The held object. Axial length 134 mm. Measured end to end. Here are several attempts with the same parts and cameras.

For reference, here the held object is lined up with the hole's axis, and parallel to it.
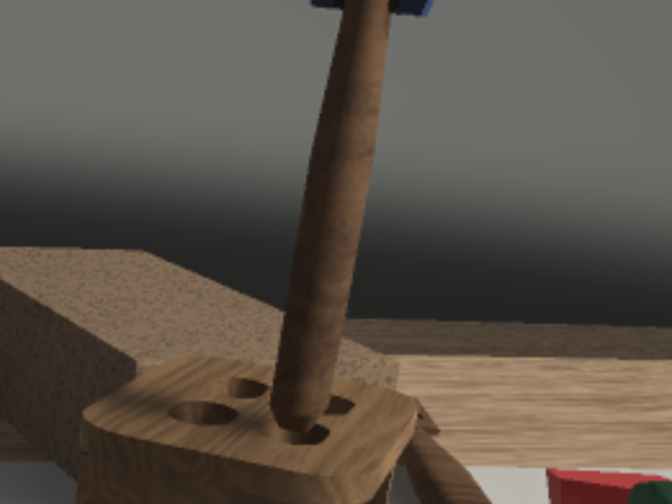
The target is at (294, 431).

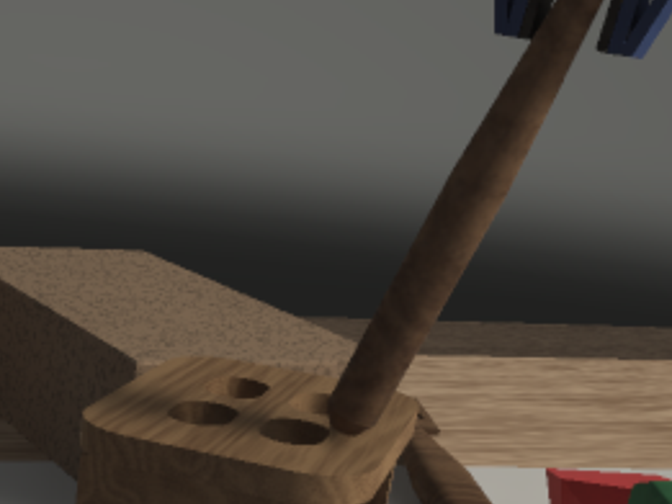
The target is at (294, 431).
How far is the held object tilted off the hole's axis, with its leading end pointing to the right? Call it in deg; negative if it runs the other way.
-17
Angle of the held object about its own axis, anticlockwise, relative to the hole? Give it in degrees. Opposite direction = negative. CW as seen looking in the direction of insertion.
4
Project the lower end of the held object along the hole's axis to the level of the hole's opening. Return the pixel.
(342, 436)
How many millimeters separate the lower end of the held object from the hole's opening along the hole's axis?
2 mm

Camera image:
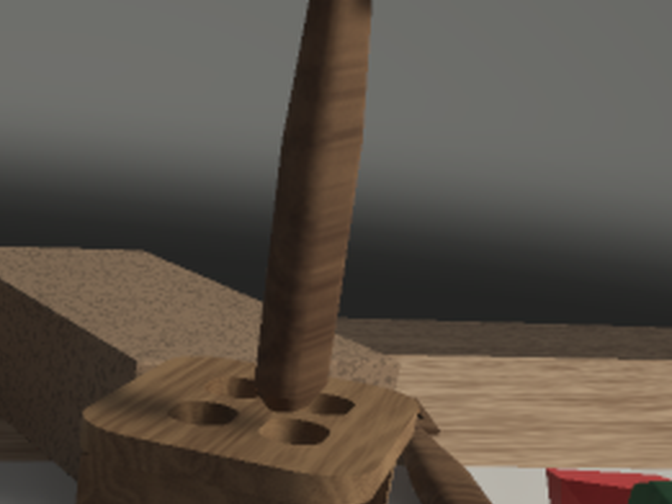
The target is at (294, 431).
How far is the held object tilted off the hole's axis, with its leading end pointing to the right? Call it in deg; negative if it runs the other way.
2
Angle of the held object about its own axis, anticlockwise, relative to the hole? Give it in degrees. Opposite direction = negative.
-24
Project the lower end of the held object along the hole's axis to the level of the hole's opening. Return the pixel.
(283, 429)
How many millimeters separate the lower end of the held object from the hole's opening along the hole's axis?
5 mm

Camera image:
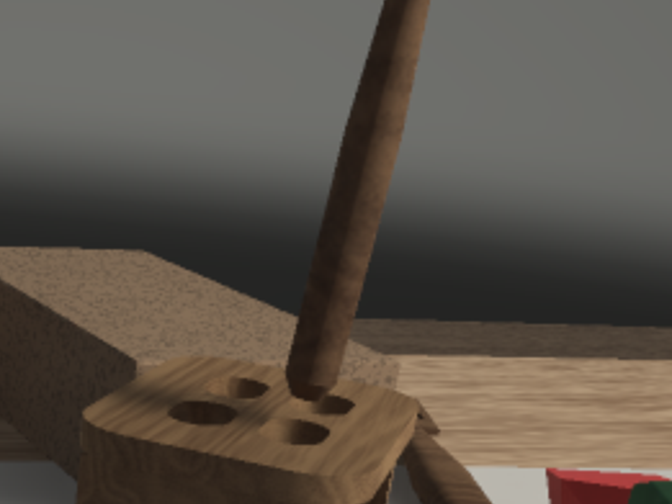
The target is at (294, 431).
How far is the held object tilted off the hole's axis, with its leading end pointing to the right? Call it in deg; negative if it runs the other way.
-4
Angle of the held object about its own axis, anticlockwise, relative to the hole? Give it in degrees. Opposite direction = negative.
8
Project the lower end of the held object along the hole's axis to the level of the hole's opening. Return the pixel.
(301, 425)
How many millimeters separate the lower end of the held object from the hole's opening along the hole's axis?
6 mm

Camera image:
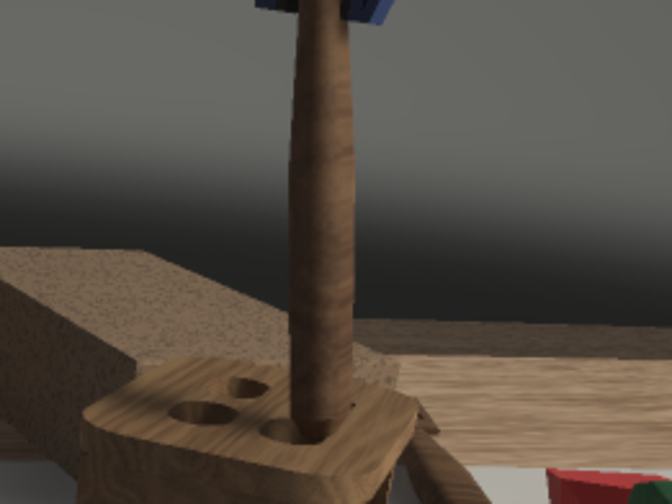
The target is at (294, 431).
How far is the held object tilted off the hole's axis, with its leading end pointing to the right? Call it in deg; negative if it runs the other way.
9
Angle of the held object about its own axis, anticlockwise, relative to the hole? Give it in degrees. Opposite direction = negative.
-4
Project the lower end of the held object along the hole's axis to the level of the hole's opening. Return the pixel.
(320, 434)
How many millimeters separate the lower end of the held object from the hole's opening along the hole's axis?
1 mm

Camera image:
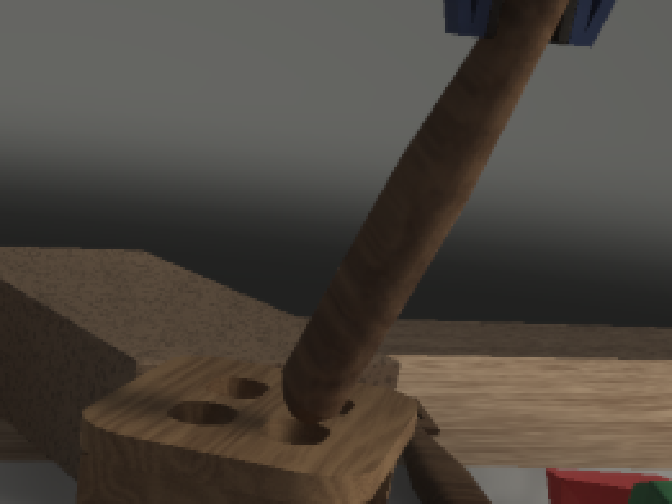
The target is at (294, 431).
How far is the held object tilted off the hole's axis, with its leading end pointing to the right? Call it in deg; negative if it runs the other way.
-18
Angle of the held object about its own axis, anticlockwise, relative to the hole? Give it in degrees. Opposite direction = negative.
36
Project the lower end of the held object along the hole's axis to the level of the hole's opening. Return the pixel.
(296, 429)
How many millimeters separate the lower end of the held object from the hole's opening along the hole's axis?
4 mm

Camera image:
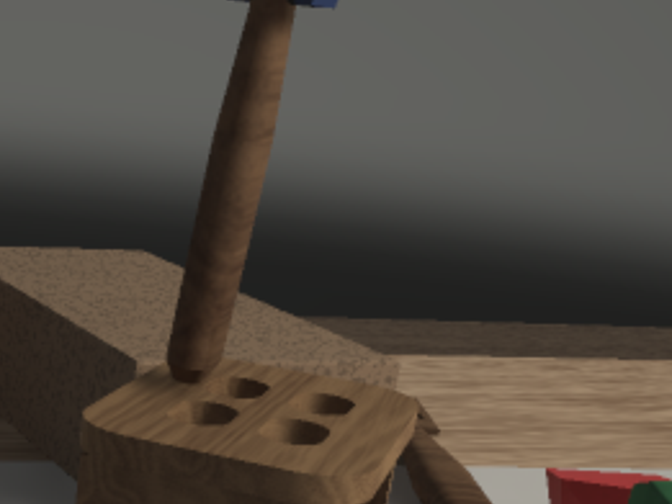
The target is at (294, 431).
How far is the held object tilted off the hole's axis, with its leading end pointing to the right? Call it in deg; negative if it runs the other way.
-5
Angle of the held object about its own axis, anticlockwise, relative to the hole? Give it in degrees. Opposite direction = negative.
0
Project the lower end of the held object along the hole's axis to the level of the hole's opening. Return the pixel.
(188, 386)
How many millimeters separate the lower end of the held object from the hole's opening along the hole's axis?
2 mm

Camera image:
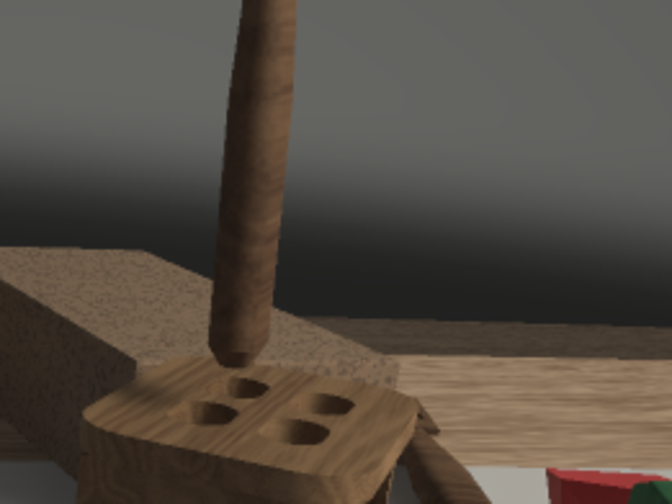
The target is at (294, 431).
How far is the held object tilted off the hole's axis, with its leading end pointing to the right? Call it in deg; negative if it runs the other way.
3
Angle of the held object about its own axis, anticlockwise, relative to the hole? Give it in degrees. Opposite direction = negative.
-1
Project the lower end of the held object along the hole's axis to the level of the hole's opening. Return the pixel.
(229, 409)
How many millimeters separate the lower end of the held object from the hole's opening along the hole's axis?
9 mm
